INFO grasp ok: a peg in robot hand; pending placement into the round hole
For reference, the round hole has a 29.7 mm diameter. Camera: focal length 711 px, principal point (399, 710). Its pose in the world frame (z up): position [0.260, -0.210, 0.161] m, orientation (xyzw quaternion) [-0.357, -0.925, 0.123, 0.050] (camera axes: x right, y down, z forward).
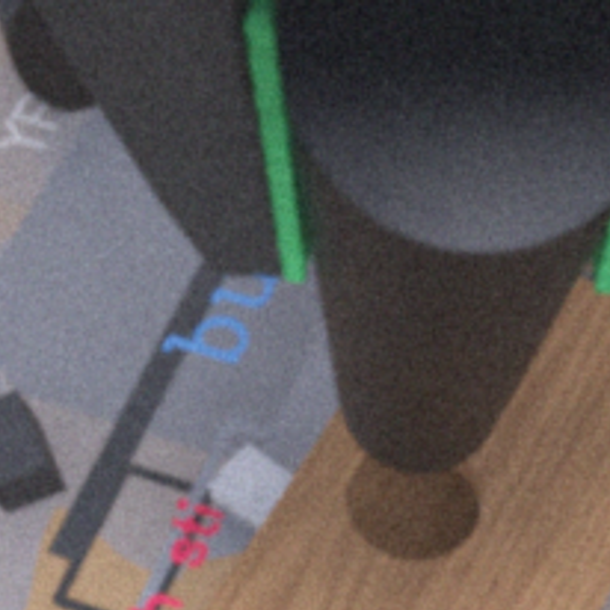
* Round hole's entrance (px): (415, 498)
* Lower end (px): (420, 389)
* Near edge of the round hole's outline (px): (412, 560)
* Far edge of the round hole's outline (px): (417, 438)
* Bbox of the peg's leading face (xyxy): [337, 301, 502, 474]
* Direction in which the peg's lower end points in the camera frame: [-0.03, -0.11, 0.99]
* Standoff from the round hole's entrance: 33 mm
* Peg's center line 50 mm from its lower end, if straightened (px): (436, 48)
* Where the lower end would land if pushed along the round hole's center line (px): (415, 496)

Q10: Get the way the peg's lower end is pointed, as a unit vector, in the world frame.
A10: [-0.23, -0.29, -0.93]

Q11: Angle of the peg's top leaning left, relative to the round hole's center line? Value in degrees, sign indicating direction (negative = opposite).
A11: -2

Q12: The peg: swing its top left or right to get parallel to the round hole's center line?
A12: Left

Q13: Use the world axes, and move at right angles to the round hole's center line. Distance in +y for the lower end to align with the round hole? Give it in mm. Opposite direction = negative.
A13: 0

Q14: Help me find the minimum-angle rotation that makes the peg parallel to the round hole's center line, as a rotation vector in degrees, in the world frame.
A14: [17, -13, 0]

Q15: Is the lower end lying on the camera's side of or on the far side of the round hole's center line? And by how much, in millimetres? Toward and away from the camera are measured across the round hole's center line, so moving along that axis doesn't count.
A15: Far side, 1 mm

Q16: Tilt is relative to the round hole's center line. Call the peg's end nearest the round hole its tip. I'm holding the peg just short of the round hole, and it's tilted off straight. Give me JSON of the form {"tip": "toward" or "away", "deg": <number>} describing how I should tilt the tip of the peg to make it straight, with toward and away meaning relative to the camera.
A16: {"tip": "toward", "deg": 22}

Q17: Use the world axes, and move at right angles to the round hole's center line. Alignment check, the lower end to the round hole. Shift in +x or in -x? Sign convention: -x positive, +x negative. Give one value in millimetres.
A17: 0
